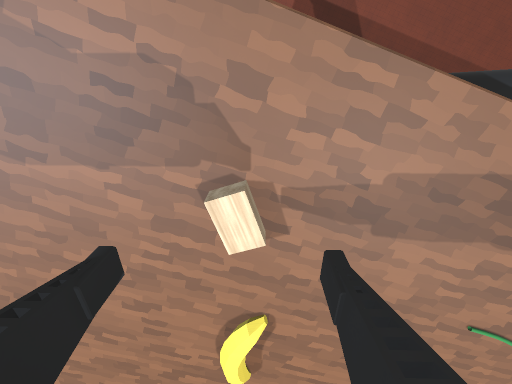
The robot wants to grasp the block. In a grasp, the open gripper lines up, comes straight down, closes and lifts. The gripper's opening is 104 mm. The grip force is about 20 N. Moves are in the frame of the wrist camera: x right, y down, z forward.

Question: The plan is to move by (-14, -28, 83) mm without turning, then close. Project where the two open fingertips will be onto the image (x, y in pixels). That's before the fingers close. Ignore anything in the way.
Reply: (161, 201) and (278, 202)

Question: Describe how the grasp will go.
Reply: It's held firmly, and lifts cleanly.
